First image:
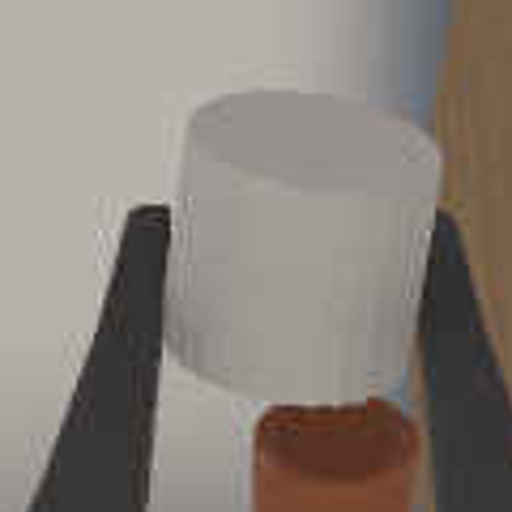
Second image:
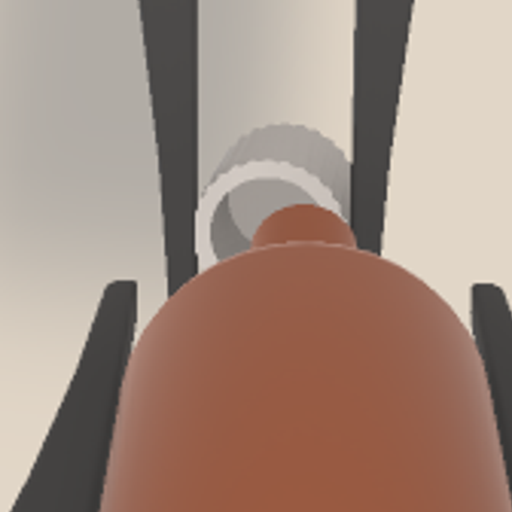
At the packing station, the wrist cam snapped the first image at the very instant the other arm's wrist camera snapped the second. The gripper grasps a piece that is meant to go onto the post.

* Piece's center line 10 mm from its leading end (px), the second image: (281, 206)

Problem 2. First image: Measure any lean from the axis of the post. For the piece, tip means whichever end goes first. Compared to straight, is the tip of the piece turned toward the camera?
Yes
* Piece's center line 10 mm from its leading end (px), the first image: (305, 206)
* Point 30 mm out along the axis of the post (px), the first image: (349, 34)
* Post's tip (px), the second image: (303, 252)
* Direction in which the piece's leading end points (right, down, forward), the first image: [-0.14, 0.96, 0.25]

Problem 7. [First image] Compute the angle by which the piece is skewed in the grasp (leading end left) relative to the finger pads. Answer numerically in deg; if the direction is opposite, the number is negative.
7.0
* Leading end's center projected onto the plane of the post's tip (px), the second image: (268, 261)
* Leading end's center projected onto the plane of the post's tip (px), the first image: (281, 424)

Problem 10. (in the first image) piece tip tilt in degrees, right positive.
-6.9
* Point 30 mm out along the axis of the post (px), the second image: (302, 141)
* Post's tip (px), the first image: (336, 435)
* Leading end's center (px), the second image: (269, 234)
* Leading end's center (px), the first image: (283, 344)
